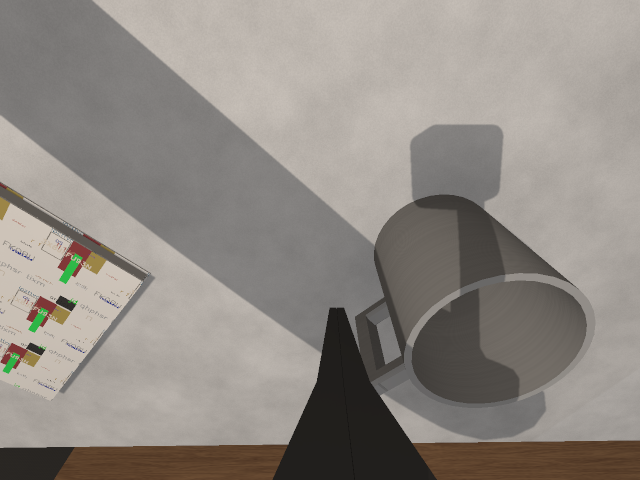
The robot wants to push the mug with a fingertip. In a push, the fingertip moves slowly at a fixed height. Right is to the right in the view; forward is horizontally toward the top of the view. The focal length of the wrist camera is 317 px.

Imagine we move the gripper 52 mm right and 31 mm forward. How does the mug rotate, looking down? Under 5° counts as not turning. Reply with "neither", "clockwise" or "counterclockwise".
clockwise

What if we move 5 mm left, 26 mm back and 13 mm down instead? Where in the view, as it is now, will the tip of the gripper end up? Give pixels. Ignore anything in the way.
[326, 332]

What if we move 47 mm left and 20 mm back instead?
[254, 341]

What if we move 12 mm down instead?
[335, 300]

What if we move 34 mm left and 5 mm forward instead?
[273, 307]

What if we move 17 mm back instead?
[335, 337]

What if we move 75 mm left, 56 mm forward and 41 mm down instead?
[206, 193]

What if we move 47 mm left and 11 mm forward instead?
[248, 298]

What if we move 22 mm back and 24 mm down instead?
[333, 315]
